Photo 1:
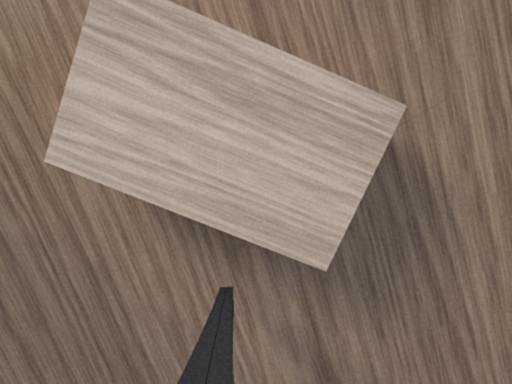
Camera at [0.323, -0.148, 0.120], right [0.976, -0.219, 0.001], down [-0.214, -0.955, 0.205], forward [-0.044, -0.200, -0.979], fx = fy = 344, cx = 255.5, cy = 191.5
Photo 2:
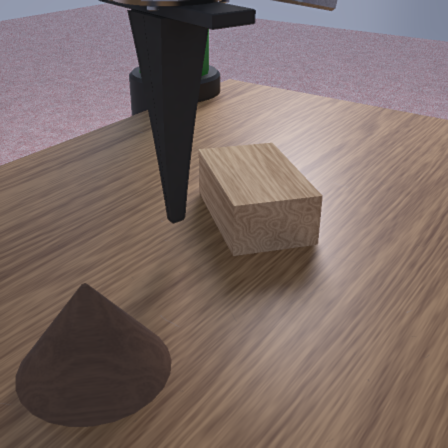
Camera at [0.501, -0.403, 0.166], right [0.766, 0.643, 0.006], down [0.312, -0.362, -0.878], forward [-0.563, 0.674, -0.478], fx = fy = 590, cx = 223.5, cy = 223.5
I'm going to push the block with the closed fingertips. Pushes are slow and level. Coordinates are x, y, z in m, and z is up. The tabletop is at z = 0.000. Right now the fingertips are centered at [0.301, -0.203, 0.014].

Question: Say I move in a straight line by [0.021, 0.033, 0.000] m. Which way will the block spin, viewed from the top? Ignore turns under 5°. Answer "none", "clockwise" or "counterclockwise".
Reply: counterclockwise

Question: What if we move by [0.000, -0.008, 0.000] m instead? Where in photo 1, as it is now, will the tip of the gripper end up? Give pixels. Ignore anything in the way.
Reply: [231, 316]

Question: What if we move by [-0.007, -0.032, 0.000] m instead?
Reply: [229, 381]
